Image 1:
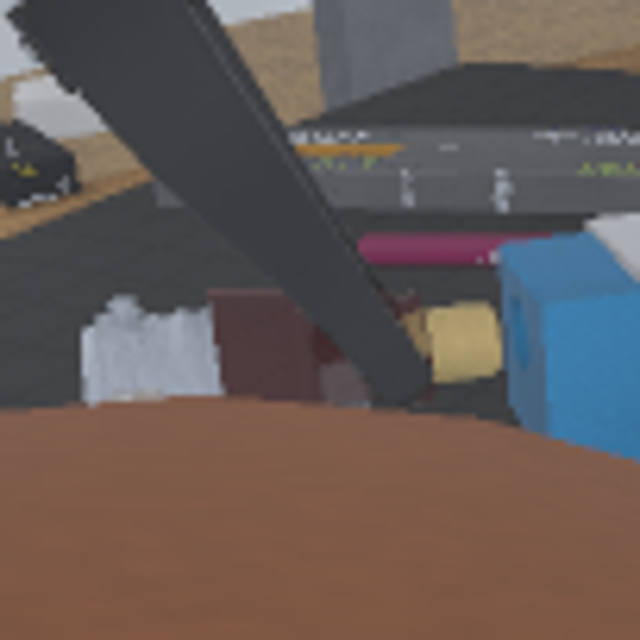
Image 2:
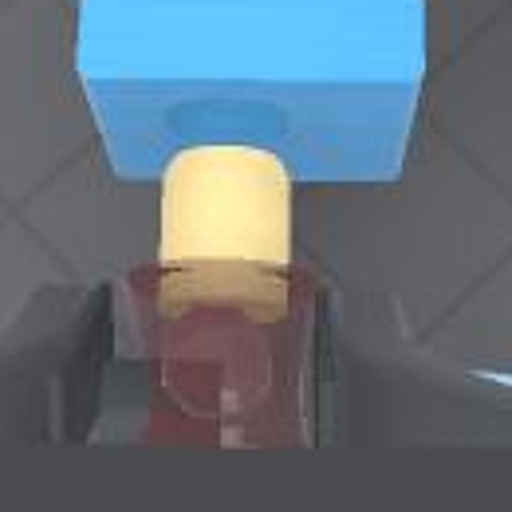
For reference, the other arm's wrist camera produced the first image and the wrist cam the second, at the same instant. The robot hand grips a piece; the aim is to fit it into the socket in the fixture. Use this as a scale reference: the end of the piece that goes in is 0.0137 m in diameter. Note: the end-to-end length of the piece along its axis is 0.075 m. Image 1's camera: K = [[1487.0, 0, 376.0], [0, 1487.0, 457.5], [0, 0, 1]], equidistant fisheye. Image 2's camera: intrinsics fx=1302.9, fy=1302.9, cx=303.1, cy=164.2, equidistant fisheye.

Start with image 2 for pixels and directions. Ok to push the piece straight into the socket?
Yes. It's lined up and straight, so slide it straight in.

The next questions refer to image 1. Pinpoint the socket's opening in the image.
[519, 333]

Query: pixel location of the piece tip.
[494, 337]

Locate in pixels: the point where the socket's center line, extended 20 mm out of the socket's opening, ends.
[413, 348]

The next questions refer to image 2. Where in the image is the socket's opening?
[227, 122]

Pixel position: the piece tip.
[226, 164]

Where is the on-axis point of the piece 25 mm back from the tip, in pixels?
[221, 391]

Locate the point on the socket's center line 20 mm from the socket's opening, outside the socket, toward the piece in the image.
[223, 299]

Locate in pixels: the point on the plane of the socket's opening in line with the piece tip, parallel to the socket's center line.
[227, 122]

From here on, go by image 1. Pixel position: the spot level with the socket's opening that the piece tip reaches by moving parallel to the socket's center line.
[519, 334]

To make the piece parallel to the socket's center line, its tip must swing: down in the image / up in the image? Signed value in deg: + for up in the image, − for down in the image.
0

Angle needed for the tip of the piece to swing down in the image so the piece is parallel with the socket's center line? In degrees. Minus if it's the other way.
0
